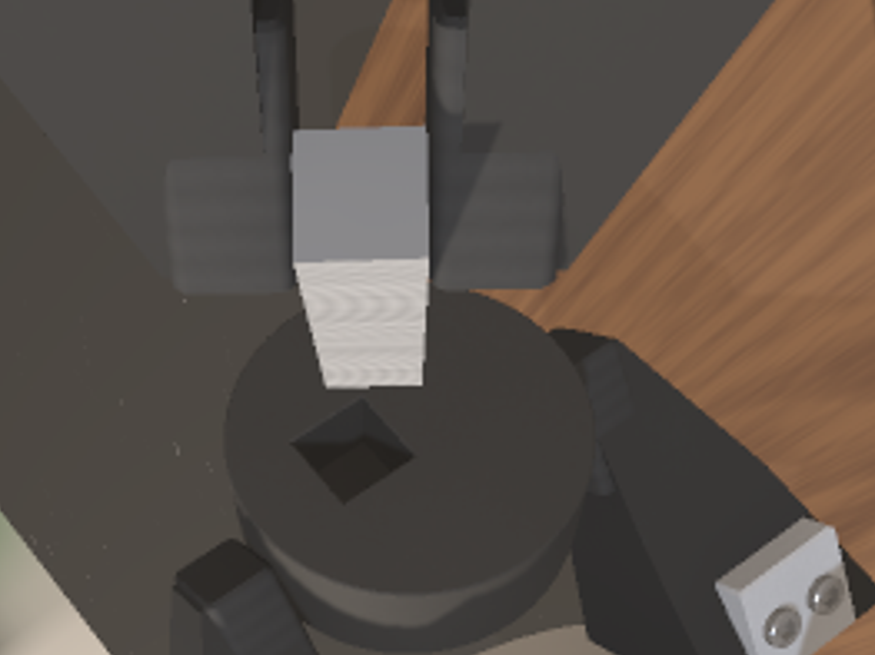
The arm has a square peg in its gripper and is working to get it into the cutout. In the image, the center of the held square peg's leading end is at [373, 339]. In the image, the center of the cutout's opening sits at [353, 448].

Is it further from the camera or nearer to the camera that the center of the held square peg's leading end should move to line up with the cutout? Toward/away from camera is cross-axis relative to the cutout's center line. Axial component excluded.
further
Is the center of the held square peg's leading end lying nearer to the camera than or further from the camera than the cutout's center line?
nearer
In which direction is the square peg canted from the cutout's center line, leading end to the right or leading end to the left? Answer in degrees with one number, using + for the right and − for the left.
+1
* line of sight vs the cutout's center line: 32°
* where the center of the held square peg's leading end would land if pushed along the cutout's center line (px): [375, 477]
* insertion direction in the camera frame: [0.03, 0.43, 0.90]
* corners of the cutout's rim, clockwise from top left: [291, 441], [362, 396], [415, 455], [343, 501]
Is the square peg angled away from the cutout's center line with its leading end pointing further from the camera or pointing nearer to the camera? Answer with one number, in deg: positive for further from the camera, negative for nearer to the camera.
+21
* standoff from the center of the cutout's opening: 25 mm
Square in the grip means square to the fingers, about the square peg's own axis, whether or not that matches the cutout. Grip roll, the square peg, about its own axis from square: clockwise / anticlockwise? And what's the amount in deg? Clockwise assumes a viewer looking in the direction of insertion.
0°
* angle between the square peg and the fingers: 42°
